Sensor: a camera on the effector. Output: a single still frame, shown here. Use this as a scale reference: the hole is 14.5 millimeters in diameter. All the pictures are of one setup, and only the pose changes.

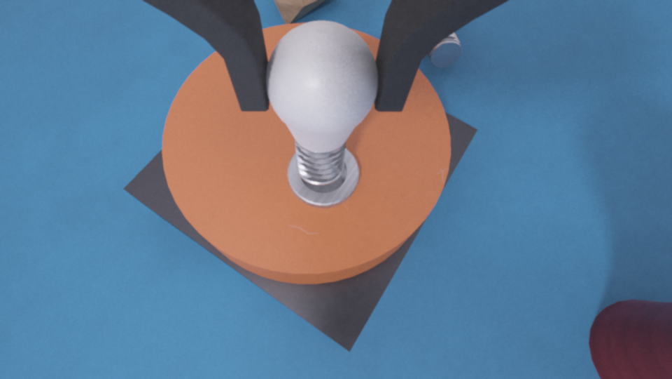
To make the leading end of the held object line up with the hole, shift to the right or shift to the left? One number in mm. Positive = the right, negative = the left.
1

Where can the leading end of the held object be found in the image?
[319, 167]

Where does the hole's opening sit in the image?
[323, 170]

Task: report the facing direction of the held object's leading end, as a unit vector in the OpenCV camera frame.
[-0.04, 0.61, 0.79]

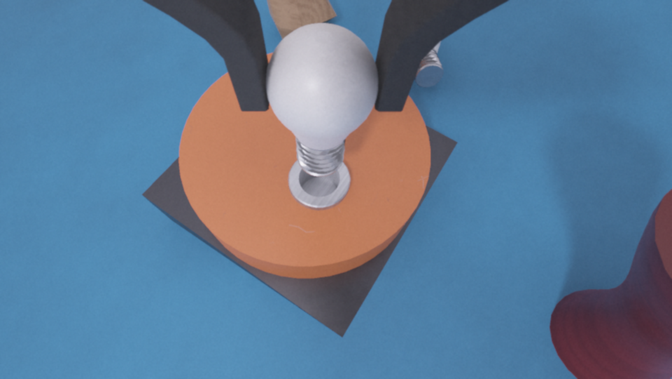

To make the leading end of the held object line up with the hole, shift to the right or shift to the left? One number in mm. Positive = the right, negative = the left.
0

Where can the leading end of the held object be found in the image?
[320, 157]

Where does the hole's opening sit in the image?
[319, 177]

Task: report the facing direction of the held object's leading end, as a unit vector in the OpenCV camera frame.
[-0.04, 0.49, 0.87]

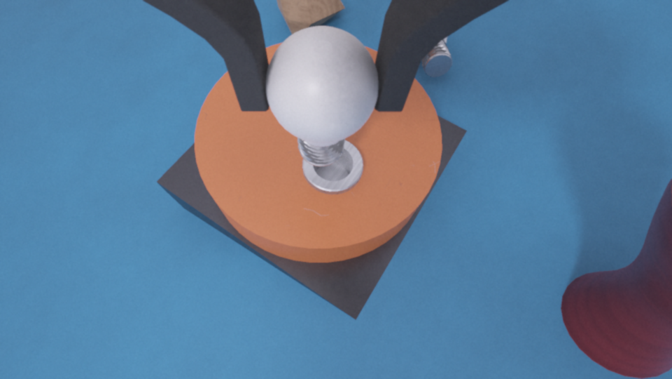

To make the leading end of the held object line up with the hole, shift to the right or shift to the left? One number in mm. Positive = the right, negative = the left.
4

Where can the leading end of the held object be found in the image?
[321, 146]

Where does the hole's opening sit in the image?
[333, 162]

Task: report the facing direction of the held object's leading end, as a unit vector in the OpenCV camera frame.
[-0.03, 0.35, 0.94]

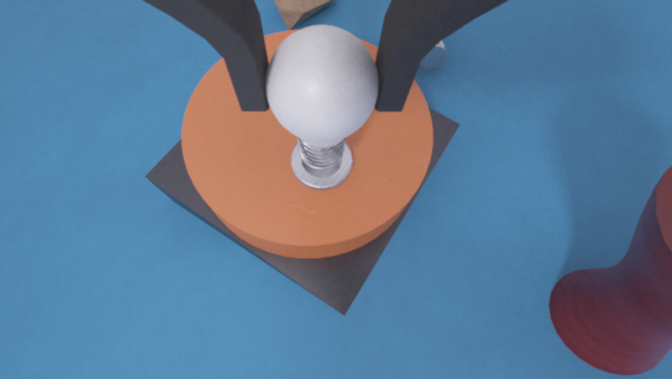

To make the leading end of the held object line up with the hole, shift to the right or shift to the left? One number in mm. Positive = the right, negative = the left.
0

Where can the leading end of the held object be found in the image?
[321, 150]

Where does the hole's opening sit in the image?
[321, 158]

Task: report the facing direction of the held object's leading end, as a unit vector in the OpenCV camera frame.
[-0.03, 0.39, 0.92]

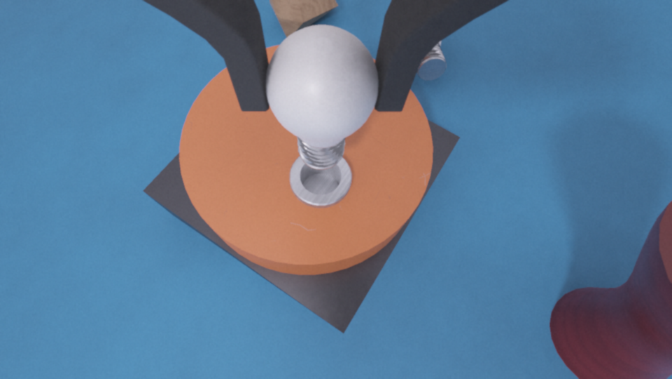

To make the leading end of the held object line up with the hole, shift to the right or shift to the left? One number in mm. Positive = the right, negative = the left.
0

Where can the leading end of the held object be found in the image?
[321, 150]

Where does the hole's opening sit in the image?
[320, 175]

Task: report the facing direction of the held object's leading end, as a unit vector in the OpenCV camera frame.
[-0.03, 0.39, 0.92]

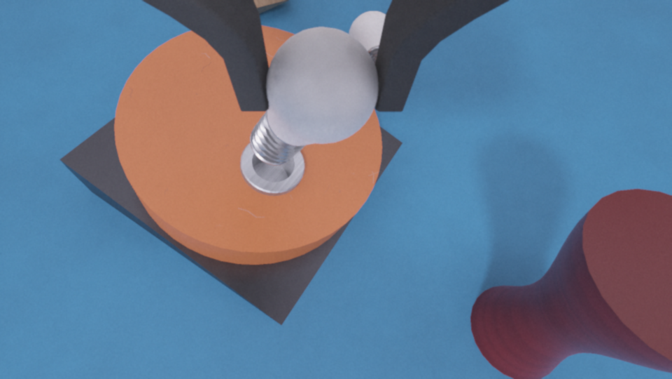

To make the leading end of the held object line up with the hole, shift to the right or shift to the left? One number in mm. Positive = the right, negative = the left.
2

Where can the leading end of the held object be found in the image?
[271, 144]

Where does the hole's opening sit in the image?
[273, 162]

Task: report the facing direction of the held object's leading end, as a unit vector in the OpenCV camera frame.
[-0.52, 0.34, 0.78]

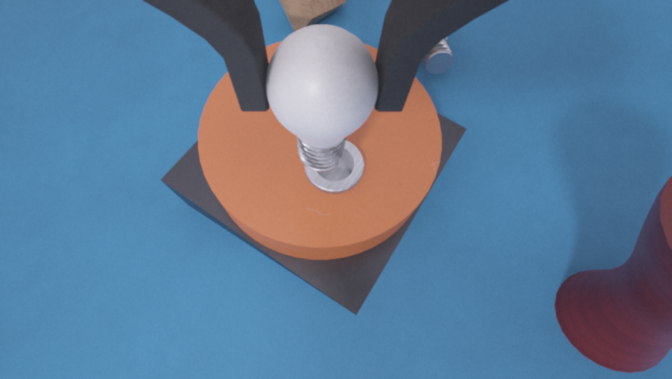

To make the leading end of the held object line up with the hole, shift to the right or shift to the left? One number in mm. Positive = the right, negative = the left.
5

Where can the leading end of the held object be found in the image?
[321, 152]

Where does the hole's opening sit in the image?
[334, 163]

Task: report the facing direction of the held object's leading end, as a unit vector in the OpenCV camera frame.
[-0.03, 0.42, 0.91]

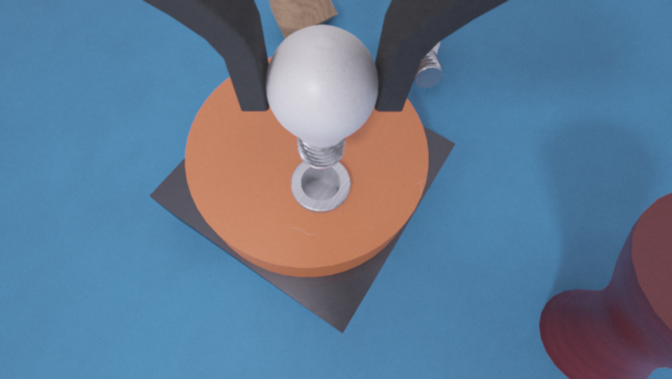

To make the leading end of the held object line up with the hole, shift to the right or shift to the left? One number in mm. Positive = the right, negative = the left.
0

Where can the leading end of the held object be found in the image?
[320, 149]

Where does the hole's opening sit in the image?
[320, 182]

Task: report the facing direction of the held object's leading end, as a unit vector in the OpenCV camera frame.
[-0.03, 0.39, 0.92]
